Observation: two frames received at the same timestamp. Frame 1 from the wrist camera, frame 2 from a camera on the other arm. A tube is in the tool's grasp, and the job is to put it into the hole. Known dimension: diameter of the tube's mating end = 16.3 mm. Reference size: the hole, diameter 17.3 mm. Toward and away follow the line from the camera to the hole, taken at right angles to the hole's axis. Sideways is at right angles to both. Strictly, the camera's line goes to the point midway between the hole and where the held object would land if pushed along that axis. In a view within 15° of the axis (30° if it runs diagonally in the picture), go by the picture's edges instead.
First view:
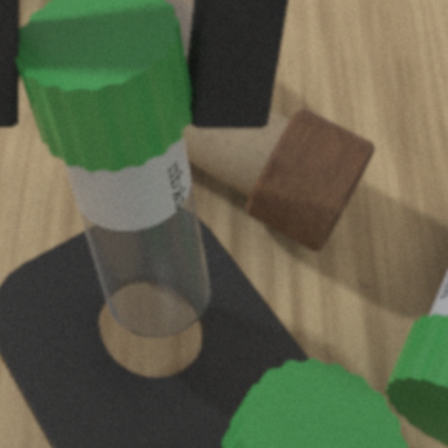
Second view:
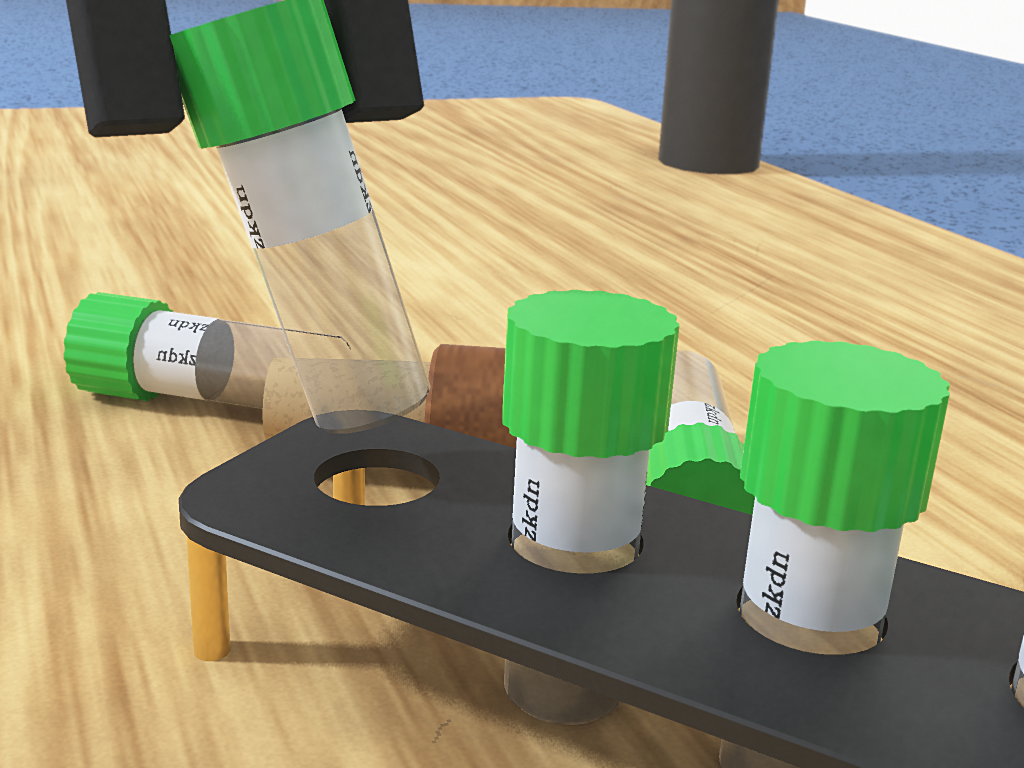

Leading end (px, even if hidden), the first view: [158, 295]
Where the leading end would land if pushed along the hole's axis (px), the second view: [374, 473]
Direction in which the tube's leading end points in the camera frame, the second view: [0.27, 0.91, 0.31]
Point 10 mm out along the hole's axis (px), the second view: [377, 409]
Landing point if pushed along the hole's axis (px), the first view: [151, 319]
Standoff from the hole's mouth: 0.0097 m
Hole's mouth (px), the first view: [151, 324]
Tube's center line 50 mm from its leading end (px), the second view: [250, 42]
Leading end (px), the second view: [375, 409]
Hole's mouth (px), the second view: [377, 475]
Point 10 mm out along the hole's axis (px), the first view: [159, 299]

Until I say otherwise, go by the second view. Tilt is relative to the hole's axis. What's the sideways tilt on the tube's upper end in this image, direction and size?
Left, 18°

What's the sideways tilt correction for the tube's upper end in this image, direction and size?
Right, 18°

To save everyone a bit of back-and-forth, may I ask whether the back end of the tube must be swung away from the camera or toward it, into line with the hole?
Toward

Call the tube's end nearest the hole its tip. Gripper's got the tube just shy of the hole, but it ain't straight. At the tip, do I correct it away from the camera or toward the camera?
Away

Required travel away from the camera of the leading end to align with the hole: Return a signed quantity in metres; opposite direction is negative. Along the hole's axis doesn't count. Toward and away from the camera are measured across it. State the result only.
-0.0008

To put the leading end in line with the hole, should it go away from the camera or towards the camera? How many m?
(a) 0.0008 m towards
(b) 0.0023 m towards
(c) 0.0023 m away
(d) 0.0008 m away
a

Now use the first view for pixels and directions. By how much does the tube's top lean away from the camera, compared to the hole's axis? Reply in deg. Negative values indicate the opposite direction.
7

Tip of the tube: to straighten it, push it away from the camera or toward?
Away
